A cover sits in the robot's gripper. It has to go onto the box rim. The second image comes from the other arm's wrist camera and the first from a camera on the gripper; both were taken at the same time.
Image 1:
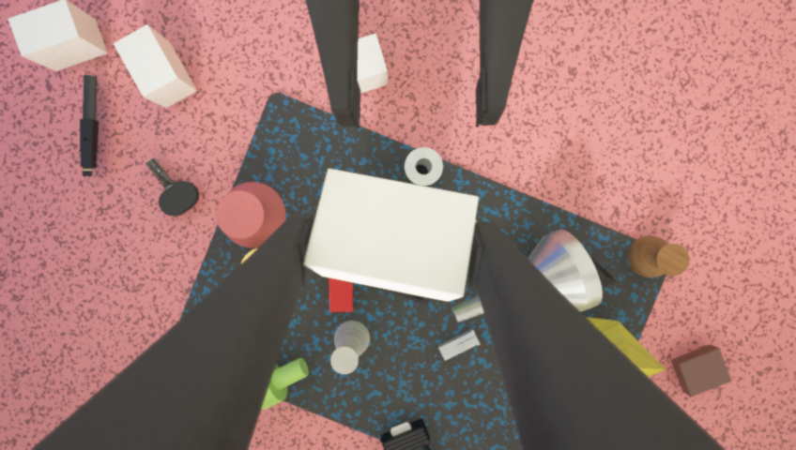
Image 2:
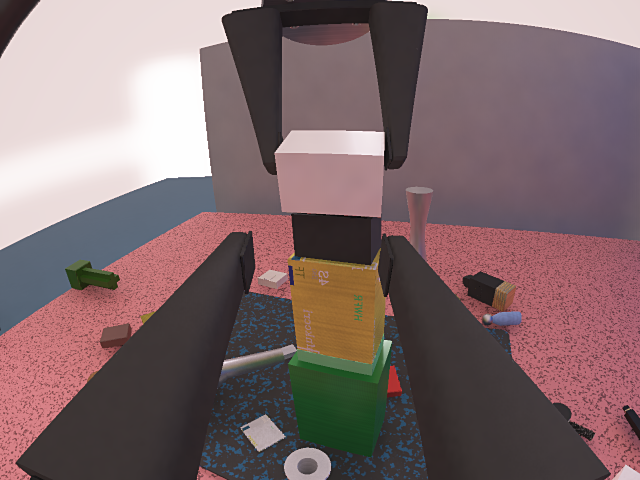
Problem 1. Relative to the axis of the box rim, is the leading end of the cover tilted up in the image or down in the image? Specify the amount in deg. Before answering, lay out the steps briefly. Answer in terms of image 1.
Leading end at (392, 248)
20 mm back along its center line: (393, 235)
If it were straight, that would be at (393, 254)
The difference has a component of 18.7 px up in the image
At about 3.66 px/mm, that's 18.7 / 3.66 = 5.1 mm
Its tail end leans asin(5.1 / 20) = 15° that way, so its leading end points down in the image
Answer: down, 15°

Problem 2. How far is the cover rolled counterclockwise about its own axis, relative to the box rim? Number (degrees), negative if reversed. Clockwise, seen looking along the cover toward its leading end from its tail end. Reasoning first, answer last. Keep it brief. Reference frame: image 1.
Across its leading end, its midline runs from (332, 236) to (454, 260)
Matched to the box rim, that would run from (335, 225) to (451, 271)
So it's rolled about 11° counterclockwise
Answer: 11

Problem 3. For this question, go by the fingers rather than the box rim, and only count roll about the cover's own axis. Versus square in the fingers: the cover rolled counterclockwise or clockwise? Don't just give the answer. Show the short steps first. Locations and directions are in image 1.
Across its leading end, its midline runs from (332, 236) to (454, 260)
Square in the fingers, that would run from (330, 247) to (455, 249)
So it's rolled about 10° clockwise
Answer: clockwise

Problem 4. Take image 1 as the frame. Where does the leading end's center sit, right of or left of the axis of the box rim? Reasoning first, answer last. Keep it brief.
Leading end at (392, 248), box rim at (389, 257)
Gap along the axis ≈ 6.0 mm
Pushed straight on, it lands at (392, 247)
Its miss has a component of 3.3 px right
Scale that way ≈ 2.94 px/mm
Offset = 3.3 / 2.94 = 1.1 mm
Answer: right

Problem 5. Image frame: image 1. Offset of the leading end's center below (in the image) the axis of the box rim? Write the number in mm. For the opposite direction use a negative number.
-3.5

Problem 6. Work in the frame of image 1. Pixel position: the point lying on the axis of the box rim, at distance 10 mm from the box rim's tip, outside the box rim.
(389, 260)

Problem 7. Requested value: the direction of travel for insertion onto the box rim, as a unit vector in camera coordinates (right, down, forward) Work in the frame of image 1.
[0.00, -0.02, 1.00]

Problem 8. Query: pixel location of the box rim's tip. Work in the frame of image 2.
(337, 209)

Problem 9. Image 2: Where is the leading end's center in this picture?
(334, 198)

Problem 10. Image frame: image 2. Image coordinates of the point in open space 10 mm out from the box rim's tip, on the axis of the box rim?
(336, 187)

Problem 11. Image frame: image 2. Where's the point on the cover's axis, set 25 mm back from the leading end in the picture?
(333, 144)

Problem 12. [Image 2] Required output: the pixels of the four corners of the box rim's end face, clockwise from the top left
(291, 214), (310, 200), (381, 205), (371, 219)

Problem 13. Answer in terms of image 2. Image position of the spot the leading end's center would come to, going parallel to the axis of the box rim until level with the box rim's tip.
(335, 211)

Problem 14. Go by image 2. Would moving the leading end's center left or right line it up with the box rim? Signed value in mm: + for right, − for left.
1.0

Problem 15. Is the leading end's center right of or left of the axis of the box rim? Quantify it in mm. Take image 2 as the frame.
left, 1.0 mm

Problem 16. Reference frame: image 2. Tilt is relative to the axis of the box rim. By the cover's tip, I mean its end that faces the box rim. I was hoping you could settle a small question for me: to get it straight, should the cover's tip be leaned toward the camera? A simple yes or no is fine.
Yes

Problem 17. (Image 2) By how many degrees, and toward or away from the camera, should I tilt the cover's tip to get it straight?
15 degrees, toward the camera.
